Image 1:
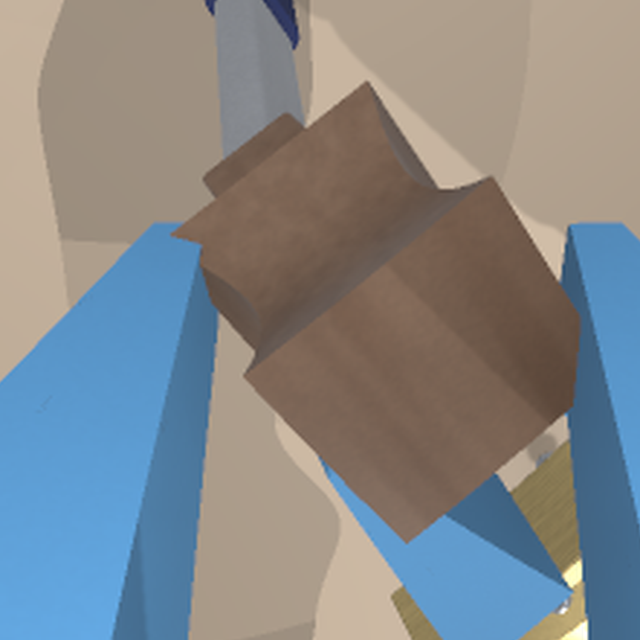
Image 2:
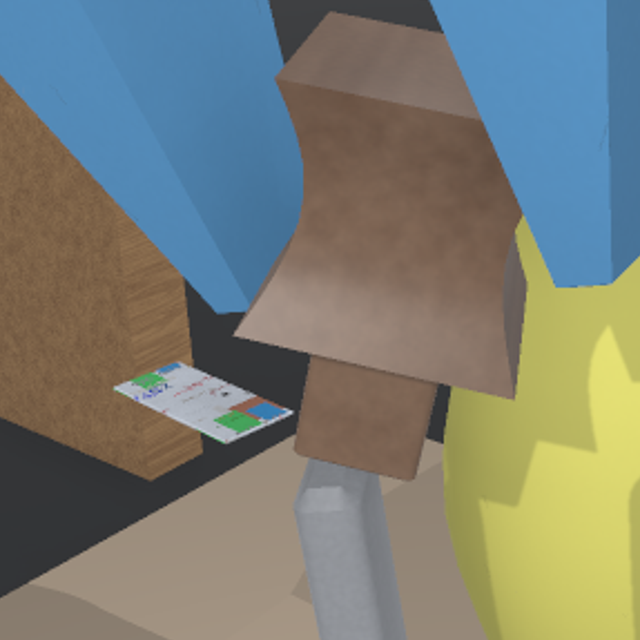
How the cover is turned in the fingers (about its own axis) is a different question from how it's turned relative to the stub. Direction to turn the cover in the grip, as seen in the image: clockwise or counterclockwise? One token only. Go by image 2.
clockwise

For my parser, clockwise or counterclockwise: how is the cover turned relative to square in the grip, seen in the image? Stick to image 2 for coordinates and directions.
counterclockwise

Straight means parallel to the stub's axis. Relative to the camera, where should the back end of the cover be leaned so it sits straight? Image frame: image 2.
Away from the camera

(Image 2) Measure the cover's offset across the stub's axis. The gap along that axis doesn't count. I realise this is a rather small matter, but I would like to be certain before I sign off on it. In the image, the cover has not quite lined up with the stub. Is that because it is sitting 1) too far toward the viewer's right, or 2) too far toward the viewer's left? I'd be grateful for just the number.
1

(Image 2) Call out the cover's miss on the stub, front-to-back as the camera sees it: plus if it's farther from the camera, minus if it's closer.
+2.6 mm

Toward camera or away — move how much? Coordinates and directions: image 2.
2.6 mm toward the camera.

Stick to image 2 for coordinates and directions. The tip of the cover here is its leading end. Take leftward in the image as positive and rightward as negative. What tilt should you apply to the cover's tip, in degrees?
-19°
